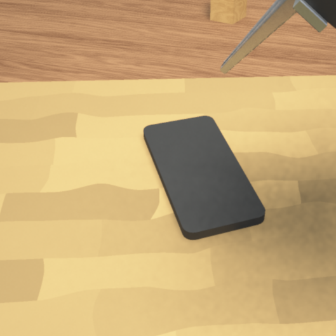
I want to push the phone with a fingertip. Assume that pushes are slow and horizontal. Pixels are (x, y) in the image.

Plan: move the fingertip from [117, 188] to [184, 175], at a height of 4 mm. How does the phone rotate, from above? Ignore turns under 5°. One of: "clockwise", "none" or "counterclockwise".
none

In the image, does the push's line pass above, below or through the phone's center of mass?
Through it

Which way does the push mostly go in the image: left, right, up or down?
right
